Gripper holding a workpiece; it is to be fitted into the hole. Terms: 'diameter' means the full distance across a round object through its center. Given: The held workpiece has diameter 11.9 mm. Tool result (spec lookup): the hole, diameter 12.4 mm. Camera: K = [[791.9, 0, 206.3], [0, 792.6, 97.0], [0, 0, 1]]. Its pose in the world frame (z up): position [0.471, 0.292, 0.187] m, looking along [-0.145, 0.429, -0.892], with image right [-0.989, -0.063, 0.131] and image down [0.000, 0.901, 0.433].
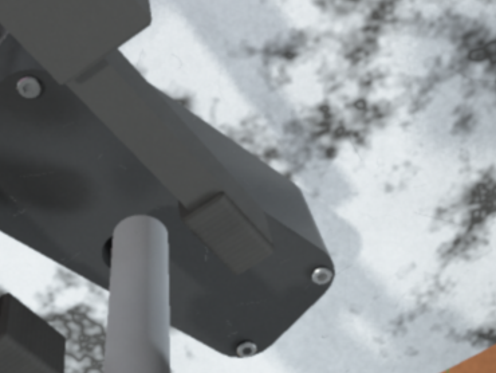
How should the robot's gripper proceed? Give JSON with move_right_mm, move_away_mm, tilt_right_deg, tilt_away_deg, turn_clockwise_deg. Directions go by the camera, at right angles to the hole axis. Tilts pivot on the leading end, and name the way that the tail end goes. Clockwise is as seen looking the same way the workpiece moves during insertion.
{"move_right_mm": -3.2, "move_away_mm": 12.8, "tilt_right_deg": 4, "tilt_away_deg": -4, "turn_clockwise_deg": 0}
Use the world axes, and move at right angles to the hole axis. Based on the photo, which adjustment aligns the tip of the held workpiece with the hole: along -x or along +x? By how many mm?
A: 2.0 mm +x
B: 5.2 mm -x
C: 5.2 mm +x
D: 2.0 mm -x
A
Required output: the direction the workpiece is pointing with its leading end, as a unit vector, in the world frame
[-0.07, -0.07, -1.00]
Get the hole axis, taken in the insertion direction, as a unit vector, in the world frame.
[0.00, 0.00, -1.00]
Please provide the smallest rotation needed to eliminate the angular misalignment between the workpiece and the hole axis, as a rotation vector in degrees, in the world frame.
[4, -4, 0]
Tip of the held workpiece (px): (140, 236)
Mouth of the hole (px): (127, 252)
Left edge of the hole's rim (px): (101, 255)
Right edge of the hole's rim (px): (153, 249)
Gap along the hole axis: 12.0 mm
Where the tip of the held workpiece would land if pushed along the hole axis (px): (137, 206)
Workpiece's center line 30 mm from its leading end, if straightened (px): (149, 332)
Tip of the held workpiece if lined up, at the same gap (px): (129, 284)
